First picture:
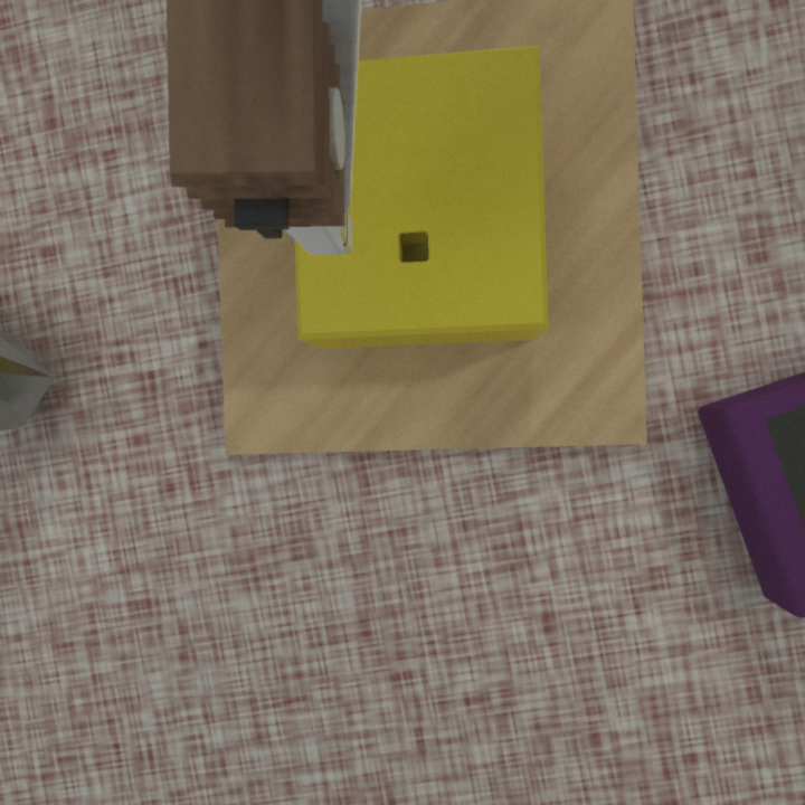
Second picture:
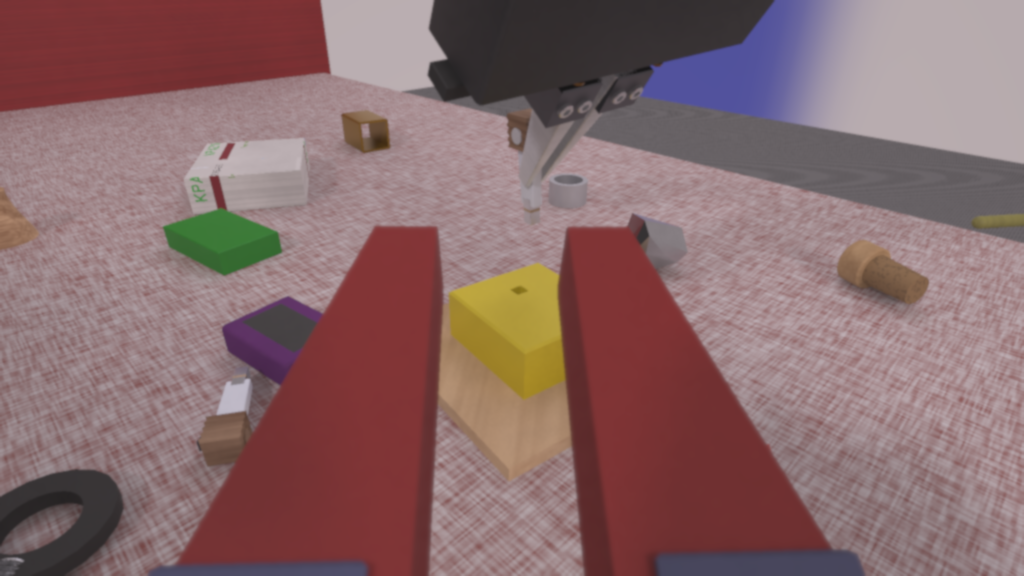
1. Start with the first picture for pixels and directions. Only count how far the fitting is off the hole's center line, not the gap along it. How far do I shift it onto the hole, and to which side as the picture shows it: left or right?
10.6 mm to the right

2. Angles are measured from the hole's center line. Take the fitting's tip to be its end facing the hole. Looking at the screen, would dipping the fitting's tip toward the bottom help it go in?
Yes

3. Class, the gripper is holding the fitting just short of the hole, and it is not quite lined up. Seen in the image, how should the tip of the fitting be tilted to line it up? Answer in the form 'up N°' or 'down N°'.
down 2°

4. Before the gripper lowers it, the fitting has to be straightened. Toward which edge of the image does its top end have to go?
Left

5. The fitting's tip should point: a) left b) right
b

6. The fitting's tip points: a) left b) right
a

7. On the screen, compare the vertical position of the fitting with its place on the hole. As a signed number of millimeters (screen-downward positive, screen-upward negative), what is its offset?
+5.8 mm

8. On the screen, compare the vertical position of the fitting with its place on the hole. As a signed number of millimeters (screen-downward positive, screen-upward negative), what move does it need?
-5.8 mm
